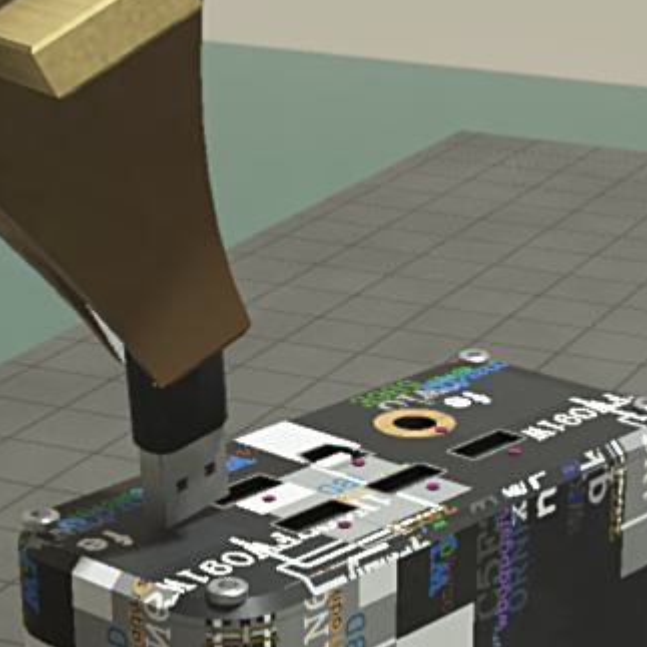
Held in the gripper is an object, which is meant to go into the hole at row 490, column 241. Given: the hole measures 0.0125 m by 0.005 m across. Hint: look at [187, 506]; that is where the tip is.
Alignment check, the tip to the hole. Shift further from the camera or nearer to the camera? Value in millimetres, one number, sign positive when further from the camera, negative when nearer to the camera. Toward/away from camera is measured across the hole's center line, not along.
10
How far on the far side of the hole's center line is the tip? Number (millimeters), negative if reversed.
-10
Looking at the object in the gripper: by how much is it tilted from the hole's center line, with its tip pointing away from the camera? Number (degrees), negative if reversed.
10
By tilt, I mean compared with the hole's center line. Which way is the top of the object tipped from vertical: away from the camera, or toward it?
toward
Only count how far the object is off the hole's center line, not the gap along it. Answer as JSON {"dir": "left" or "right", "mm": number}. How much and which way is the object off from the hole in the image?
{"dir": "left", "mm": 8}
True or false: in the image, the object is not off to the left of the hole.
False
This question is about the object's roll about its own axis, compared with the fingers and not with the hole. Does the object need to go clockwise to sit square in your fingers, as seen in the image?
Yes
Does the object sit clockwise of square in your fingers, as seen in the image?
No
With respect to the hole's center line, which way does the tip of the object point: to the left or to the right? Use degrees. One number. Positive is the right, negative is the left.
2
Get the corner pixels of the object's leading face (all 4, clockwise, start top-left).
[144, 519], [207, 483], [230, 494], [167, 530]
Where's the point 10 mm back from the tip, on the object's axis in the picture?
[182, 444]
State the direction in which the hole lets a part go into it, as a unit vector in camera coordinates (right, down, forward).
[-0.02, 0.92, 0.40]
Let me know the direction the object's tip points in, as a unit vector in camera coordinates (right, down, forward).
[0.00, 0.83, 0.56]
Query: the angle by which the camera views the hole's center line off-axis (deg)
68
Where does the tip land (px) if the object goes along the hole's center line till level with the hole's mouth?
[187, 518]
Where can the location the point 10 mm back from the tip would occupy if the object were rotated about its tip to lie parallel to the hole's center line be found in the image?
[185, 438]
